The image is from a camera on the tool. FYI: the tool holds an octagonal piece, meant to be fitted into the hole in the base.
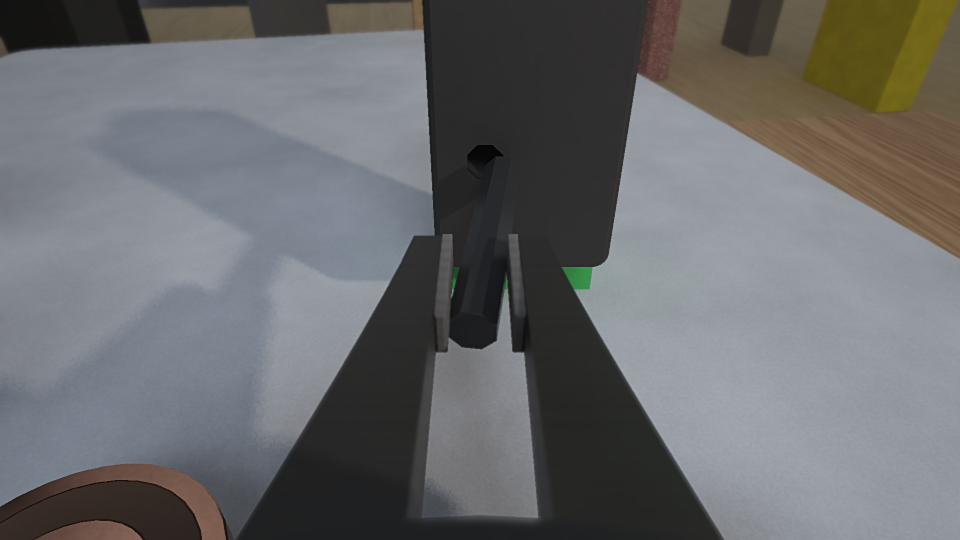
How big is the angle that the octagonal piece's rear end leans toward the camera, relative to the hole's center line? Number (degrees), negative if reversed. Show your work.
Tip at (503, 172)
30 mm back along its center line: (486, 258)
If it were straight, that would be at (509, 245)
The difference has a component of 13.2 px away from the camera
At about 4.78 px/mm, that's 13.2 / 4.78 = 2.8 mm
Its rear end leans asin(2.8 / 30) = 5° that way, so its tip points toward the camera
Answer: -5
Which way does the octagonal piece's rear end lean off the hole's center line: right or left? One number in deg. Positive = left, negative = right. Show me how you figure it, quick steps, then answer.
Tip at (503, 172)
30 mm back along its center line: (486, 258)
If it were straight, that would be at (509, 245)
The difference has a component of 23.9 px left
At about 5.69 px/mm, that's 23.9 / 5.69 = 4.2 mm
Its rear end leans asin(4.2 / 30) = 8° that way, so its tip points right
Answer: 8
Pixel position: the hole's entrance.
(485, 162)
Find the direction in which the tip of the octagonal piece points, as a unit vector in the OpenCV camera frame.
[0.13, -0.64, 0.75]
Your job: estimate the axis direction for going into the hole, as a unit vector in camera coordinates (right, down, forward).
[0.00, -0.57, 0.82]
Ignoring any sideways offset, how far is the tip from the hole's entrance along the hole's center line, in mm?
5.1 mm
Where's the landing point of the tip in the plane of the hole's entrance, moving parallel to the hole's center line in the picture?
(502, 163)
